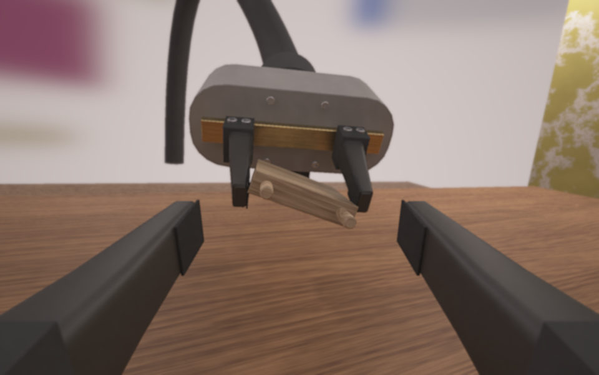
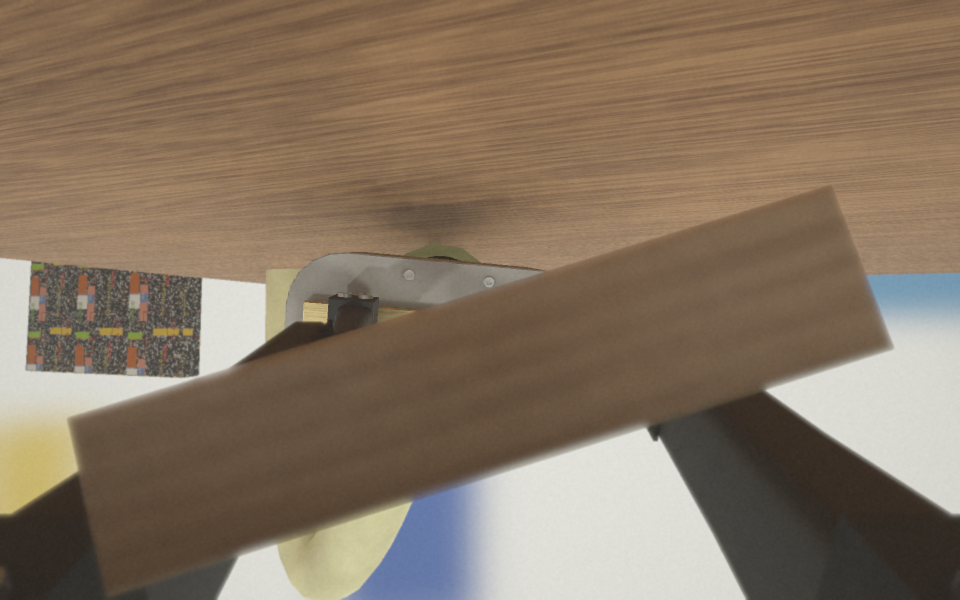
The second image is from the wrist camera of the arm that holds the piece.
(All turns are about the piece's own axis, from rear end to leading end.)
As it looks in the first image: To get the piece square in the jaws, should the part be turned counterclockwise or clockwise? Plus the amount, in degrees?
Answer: 17 degrees counterclockwise
